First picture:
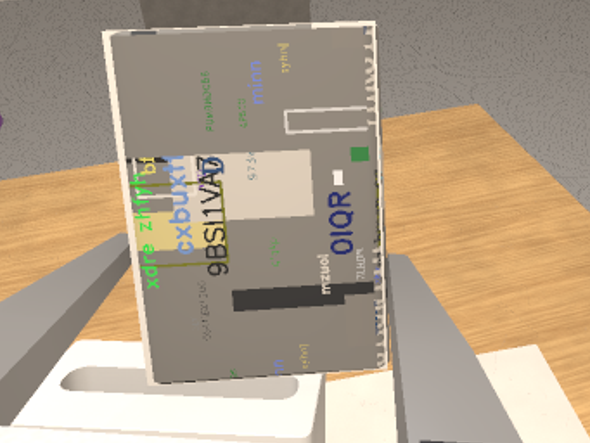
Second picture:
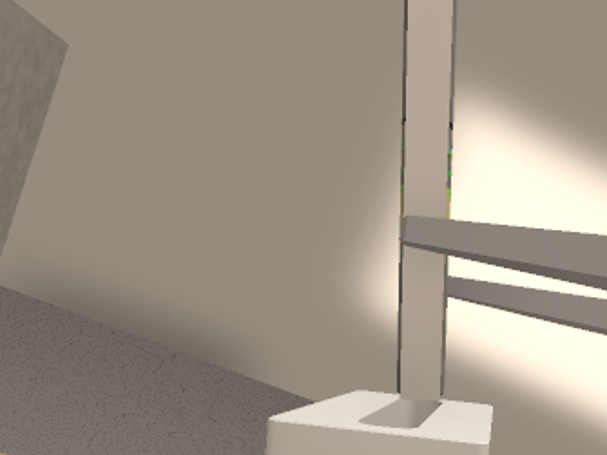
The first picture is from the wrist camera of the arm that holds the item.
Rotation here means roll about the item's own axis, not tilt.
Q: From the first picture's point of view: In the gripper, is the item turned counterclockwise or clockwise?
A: Counterclockwise
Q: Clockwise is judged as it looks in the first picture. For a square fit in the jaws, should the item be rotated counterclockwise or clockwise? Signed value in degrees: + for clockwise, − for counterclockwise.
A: 3
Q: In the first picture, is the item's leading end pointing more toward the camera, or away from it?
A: Away
